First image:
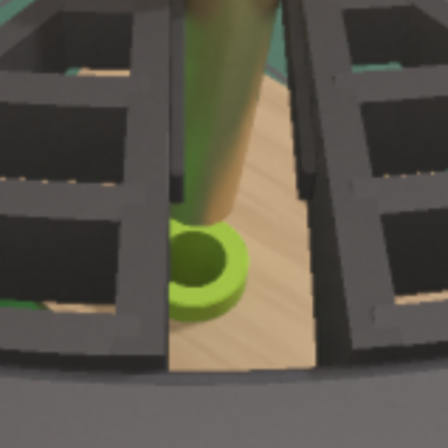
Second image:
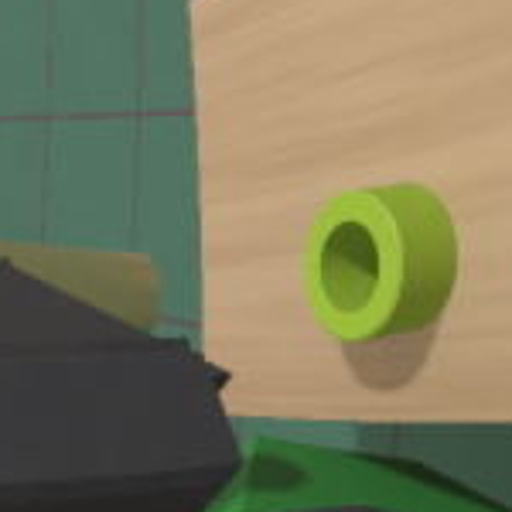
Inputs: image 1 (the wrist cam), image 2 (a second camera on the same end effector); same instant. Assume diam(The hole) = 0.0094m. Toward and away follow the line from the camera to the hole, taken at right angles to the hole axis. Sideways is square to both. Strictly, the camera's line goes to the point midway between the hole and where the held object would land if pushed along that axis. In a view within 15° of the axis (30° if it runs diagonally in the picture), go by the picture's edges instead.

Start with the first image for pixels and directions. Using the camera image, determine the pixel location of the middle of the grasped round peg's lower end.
(197, 196)
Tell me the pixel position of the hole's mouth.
(193, 259)
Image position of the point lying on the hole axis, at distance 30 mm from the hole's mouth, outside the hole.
(194, 172)
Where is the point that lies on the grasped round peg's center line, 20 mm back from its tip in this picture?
(213, 106)
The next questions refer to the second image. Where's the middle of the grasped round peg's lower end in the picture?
(133, 304)
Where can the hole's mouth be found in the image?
(349, 266)
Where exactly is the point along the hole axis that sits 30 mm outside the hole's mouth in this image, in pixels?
(87, 296)
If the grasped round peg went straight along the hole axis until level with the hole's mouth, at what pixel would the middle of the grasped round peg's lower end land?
(357, 275)
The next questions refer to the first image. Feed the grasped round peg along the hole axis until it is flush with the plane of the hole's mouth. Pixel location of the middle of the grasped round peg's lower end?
(195, 268)
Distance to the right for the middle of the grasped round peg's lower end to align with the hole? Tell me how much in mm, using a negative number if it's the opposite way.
0
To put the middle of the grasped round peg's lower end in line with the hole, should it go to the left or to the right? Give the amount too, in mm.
0 mm
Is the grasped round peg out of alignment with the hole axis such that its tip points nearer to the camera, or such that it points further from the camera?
nearer
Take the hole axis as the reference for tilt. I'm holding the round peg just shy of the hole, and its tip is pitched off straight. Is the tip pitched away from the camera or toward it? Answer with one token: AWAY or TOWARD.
TOWARD
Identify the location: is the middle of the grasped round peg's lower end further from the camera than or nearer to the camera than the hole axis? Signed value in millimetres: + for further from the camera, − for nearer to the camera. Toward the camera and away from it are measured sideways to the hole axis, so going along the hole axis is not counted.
-2
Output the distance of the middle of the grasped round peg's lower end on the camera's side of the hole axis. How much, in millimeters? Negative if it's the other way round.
2
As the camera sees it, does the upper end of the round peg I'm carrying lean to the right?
Yes
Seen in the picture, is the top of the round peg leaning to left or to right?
right
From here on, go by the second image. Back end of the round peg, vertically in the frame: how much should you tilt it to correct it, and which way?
8°, down
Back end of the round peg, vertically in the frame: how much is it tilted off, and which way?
8°, up
